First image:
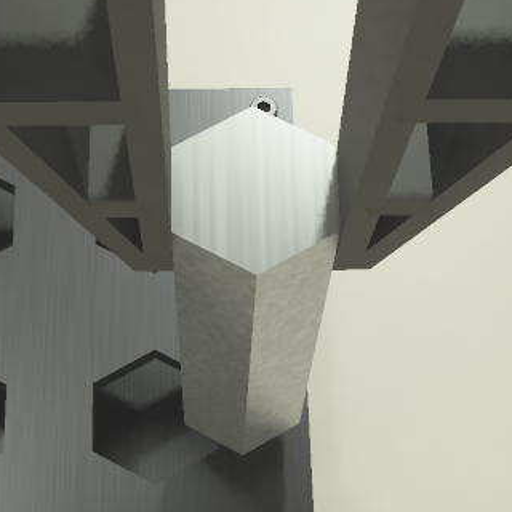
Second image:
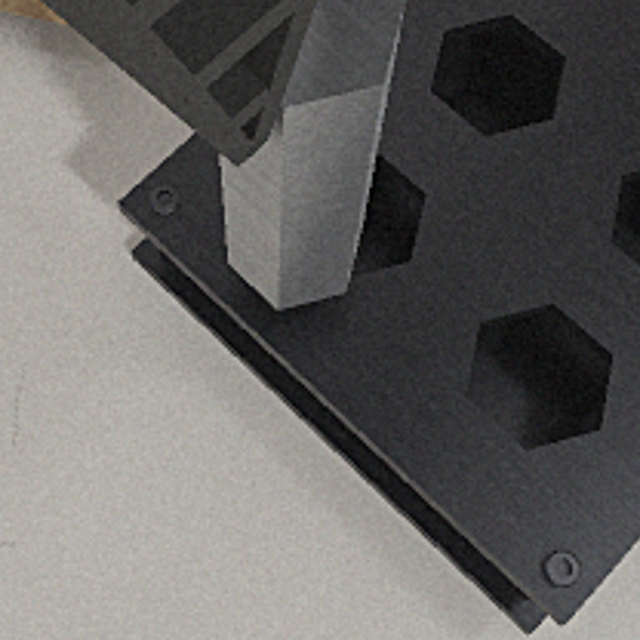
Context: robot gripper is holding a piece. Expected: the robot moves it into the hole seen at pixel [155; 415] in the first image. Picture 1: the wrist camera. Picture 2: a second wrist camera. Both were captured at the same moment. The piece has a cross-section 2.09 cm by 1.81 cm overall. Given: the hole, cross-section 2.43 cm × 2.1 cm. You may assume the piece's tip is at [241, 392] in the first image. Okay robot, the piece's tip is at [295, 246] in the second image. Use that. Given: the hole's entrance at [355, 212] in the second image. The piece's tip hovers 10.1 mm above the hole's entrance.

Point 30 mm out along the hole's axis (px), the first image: [146, 340]
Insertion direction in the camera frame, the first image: [0.00, 0.34, 0.94]
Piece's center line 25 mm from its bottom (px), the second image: [299, 175]
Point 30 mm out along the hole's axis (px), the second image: [372, 127]
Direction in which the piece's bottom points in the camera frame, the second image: [0.01, 0.36, 0.93]
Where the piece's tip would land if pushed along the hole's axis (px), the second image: [293, 270]
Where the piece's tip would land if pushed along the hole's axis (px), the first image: [239, 415]
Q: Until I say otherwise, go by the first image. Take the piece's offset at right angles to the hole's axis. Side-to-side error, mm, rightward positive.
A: 14.2 mm
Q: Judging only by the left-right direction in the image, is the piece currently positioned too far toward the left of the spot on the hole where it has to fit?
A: No
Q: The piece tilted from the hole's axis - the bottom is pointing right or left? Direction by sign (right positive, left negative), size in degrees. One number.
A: 0
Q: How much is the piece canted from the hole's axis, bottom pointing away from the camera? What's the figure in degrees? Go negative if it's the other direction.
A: 1
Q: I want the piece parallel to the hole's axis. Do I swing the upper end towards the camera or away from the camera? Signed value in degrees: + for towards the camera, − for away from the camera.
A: -1
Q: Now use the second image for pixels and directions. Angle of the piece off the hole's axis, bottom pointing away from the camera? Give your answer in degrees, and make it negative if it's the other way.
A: -1
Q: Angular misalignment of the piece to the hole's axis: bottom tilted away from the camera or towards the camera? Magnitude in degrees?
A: 1° towards
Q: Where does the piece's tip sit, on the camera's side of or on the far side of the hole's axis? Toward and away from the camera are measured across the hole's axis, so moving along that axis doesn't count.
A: Camera's side
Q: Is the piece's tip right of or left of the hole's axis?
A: Left
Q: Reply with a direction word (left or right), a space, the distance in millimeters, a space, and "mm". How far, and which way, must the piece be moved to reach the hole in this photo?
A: right 8.4 mm
